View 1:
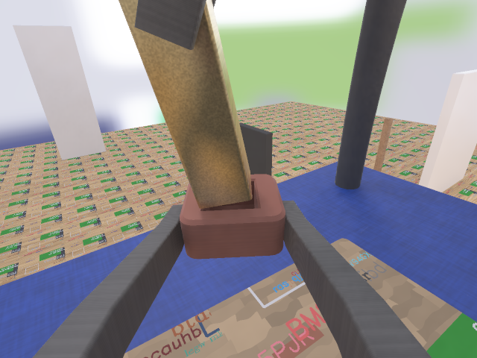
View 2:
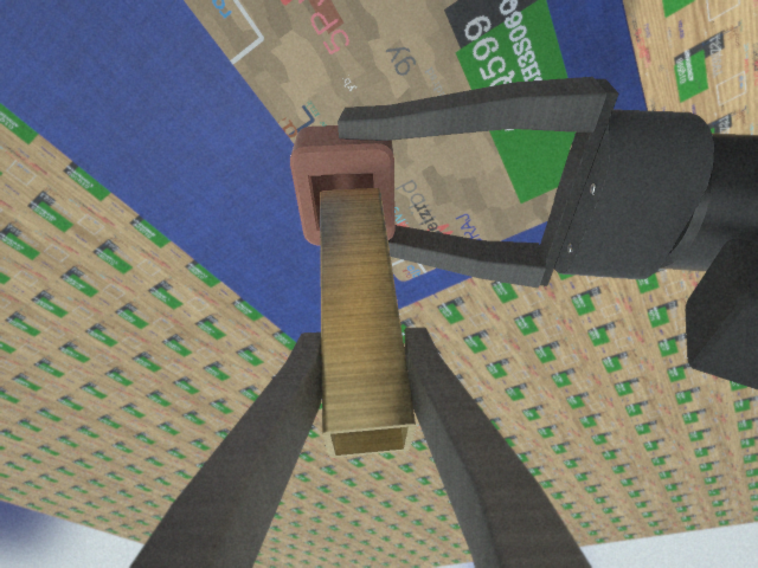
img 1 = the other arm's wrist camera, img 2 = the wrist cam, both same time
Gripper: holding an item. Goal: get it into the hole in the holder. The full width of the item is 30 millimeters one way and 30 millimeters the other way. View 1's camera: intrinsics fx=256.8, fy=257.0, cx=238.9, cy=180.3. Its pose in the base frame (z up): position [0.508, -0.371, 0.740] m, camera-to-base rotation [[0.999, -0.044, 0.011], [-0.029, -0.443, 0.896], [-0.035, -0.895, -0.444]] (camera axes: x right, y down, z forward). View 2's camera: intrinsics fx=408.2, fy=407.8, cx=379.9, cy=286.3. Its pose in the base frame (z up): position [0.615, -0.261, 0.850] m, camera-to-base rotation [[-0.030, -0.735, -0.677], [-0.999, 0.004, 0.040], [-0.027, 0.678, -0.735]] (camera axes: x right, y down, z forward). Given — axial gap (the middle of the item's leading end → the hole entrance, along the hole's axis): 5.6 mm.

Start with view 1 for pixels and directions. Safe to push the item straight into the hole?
Not yet. Tilt the item's tail end 10° to the right and 3° away from the viewer, pivoting on its leading end. Shift the item 2.5 mm to the right and 3.3 mm away from the viewer. Then guide it straight in.

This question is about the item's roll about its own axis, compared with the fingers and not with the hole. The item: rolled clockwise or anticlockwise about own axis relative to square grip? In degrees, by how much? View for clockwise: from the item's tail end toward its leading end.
clockwise, 2°
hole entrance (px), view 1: (230, 193)
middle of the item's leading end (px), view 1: (226, 188)
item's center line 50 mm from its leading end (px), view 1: (201, 105)
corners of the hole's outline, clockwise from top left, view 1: (207, 181), (254, 179), (258, 207), (202, 209)
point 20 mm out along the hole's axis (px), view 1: (228, 163)
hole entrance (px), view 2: (344, 202)
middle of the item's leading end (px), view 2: (351, 212)
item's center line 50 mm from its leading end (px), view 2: (357, 289)
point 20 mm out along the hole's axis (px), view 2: (343, 224)
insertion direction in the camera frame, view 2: [-0.04, -0.68, 0.73]
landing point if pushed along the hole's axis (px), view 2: (351, 206)
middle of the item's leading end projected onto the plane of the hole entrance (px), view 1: (226, 196)
